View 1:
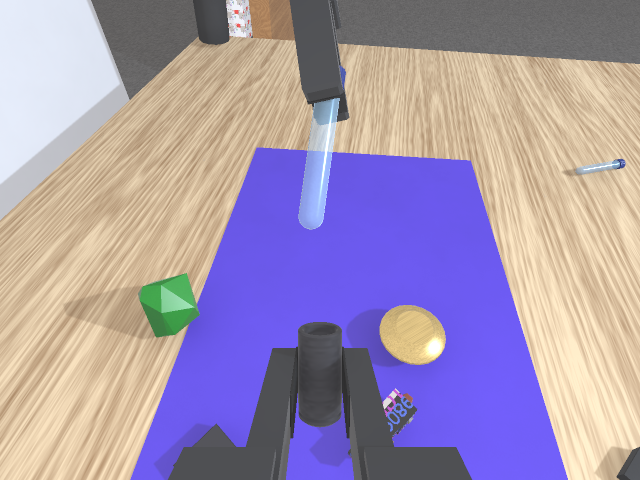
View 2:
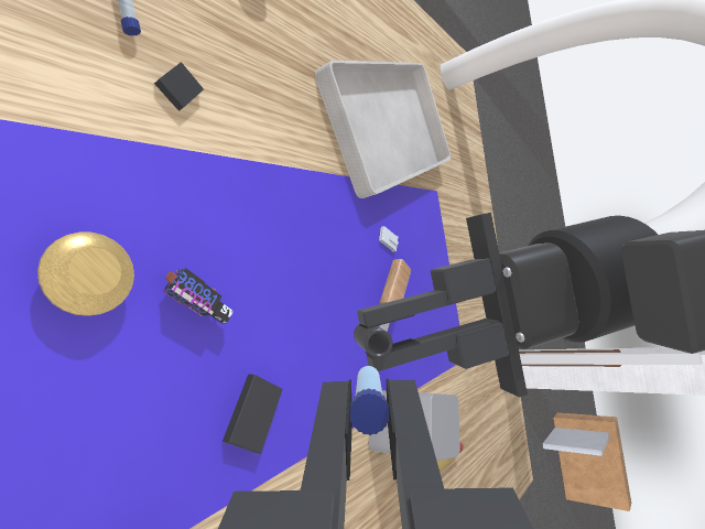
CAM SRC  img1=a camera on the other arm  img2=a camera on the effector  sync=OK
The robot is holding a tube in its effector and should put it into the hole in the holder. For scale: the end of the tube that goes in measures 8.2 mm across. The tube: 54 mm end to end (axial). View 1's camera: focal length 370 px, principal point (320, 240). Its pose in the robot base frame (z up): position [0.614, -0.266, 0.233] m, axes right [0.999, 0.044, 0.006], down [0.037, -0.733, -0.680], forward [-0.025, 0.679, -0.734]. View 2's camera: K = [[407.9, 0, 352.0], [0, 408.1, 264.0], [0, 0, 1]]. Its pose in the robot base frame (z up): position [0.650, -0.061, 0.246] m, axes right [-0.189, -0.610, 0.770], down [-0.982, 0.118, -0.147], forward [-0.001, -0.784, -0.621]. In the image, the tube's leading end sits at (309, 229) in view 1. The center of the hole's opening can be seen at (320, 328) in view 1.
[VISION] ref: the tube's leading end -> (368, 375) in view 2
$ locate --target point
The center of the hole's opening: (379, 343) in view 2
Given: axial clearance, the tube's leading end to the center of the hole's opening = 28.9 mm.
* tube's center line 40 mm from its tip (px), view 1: (325, 111)
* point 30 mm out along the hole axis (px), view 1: (320, 228)
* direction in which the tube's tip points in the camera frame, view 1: [-0.13, 0.99, -0.09]
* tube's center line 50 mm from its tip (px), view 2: (369, 409)
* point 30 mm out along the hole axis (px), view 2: (398, 358)
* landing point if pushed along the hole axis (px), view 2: (353, 358)
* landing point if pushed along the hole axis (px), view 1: (309, 315)
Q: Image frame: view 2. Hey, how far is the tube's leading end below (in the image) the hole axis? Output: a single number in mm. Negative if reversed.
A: 6.1
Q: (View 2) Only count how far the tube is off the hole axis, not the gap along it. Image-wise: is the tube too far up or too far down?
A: Too far down
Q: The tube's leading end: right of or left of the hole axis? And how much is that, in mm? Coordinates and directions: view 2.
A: left, 11.7 mm
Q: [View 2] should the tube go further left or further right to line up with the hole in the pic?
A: further right
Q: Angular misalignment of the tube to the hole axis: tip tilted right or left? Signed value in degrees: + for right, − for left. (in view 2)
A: 13
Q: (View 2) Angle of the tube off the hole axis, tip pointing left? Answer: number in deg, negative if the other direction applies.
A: -13
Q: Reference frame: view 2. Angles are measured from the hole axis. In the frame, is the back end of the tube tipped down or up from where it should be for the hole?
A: up
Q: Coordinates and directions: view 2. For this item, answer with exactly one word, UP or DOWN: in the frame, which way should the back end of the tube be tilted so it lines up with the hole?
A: DOWN
